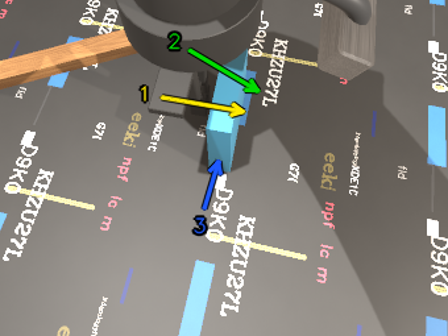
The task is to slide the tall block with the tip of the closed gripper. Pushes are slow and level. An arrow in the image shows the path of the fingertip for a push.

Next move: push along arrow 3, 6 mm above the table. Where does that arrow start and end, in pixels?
From (204, 208) to (218, 162)

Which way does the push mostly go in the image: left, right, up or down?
up

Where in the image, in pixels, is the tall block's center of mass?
(227, 109)

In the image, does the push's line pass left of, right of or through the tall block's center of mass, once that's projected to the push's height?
Through it

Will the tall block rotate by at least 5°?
No.
